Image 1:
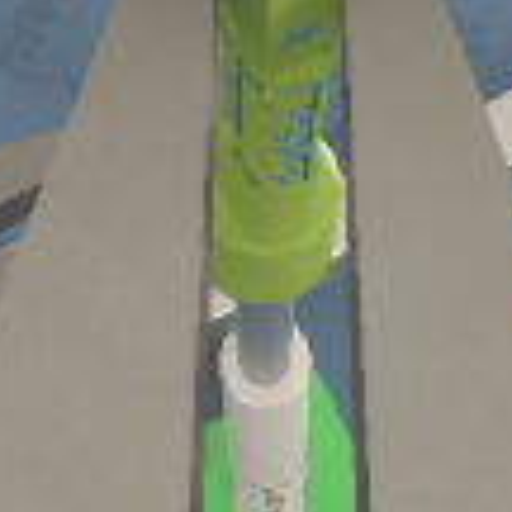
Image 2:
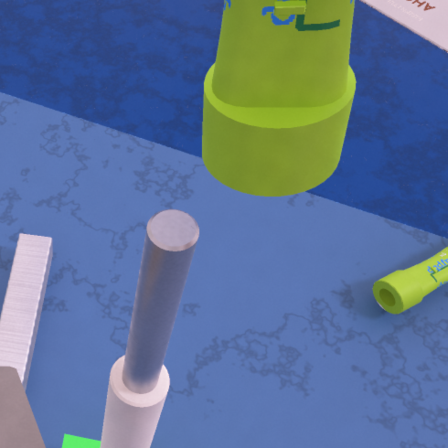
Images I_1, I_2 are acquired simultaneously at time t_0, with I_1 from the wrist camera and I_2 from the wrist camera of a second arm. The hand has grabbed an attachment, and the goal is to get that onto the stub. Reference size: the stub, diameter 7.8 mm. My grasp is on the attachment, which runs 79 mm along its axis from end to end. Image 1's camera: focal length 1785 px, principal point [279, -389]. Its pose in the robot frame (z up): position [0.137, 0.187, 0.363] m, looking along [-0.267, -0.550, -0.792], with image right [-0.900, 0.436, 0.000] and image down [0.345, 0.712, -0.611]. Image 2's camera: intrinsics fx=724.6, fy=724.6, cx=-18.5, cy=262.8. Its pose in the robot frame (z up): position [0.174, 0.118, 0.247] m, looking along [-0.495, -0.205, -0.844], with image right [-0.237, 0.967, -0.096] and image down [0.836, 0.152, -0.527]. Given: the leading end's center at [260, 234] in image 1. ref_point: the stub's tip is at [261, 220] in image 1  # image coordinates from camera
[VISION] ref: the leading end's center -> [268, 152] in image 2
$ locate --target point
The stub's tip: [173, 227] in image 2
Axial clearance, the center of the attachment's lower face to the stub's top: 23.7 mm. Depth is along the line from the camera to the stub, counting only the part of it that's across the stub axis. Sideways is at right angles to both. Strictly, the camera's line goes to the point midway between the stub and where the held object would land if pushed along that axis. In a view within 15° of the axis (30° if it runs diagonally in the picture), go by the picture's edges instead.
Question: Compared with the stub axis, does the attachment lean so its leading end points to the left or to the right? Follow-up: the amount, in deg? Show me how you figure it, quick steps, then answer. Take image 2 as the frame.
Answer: Leading end at [268, 152]
10 mm back along its center line: [277, 83]
If it were straight, that would be at [291, 91]
The difference has a component of 15.0 px to the left
At about 9.79 px/mm, that's 15.0 / 9.79 = 1.5 mm
Its back end leans asin(1.5 / 10) = 9° that way, so its leading end points to the right
Final answer: Right, 9°
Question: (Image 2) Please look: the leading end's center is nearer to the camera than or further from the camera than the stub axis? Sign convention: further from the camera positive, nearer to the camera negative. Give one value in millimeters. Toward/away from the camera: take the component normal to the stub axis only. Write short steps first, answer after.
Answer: Image 2: leading end at [268, 152], stub at [173, 227]
Image 1: leading end at [260, 234], stub at [261, 220]
Let g be the gap along the axis, d the offset away from image 2's camera, and s the offset to the right in image 2
s ≈ 9.1 mm
In image 2 it looks 10.9 mm out along the axis: 0.58 g + 0.81 d - 0.06 s = 10.9
In image 1 it looks -0.2 mm across the axis (right is positive): 0.96 d + 0.28 s = -0.2
Solving: g = 23.7 mm, d = -2.9 mm
Final answer: -2.9
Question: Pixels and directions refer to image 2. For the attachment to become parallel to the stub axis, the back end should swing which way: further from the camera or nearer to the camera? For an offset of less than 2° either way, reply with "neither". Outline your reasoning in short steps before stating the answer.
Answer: Leading end at [268, 152]
10 mm back along its center line: [277, 83]
If it were straight, that would be at [291, 91]
The difference has a component of 6.3 px further from the camera
At about 6.63 px/mm, that's 6.3 / 6.63 = 1.0 mm
Its back end leans asin(1.0 / 10) = 6° that way, so its leading end points nearer to the camera
Final answer: Nearer
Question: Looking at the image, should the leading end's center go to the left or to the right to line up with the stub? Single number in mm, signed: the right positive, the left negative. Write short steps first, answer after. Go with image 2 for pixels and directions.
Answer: Leading end at [268, 152], stub at [173, 227]
Gap along the axis ≈ 23.7 mm
Pushed straight on, it lands at [230, 258]
Its miss has a component of 63.2 px to the right
Scale that way ≈ 6.97 px/mm
Offset = 63.2 / 6.97 = 9.1 mm
Final answer: -9.1
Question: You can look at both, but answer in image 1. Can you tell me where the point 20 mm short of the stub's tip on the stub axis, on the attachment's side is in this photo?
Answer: [260, 157]
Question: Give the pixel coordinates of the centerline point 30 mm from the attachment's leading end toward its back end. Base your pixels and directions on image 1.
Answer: [272, 69]
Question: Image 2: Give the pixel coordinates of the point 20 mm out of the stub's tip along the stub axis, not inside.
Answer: [193, 139]
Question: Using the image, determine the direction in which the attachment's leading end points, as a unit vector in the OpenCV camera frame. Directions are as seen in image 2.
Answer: [0.20, 0.64, 0.74]
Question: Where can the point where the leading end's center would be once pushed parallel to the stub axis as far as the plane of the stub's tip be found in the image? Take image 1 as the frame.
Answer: [262, 304]
